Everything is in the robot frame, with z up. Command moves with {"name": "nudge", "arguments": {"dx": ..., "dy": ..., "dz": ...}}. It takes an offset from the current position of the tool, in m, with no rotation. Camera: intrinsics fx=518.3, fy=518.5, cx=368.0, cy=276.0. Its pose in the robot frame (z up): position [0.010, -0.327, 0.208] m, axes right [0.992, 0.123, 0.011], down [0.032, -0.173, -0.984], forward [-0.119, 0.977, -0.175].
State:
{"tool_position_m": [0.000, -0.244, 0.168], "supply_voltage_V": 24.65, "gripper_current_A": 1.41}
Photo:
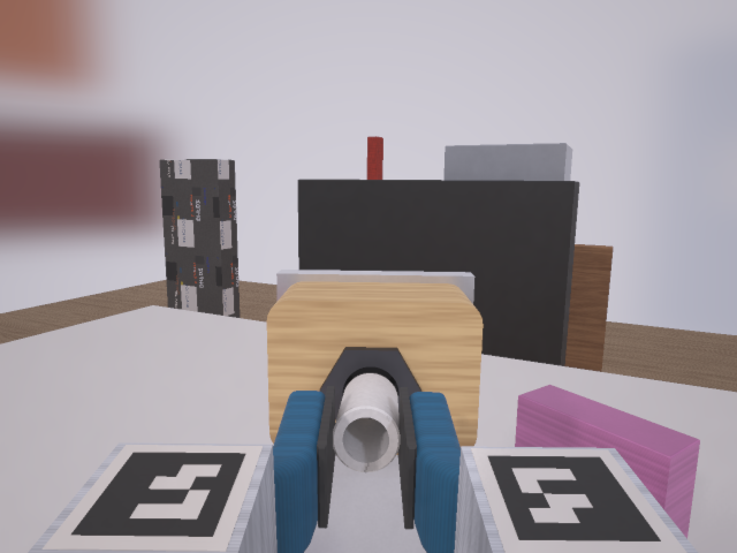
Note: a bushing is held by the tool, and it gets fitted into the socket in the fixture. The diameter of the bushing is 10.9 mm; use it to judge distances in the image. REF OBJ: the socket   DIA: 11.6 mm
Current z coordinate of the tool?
0.168 m

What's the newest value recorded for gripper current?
1.41 A

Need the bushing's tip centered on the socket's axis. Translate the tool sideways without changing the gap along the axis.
{"name": "nudge", "arguments": {"dx": 0.000, "dy": 0.000, "dz": 0.000}}
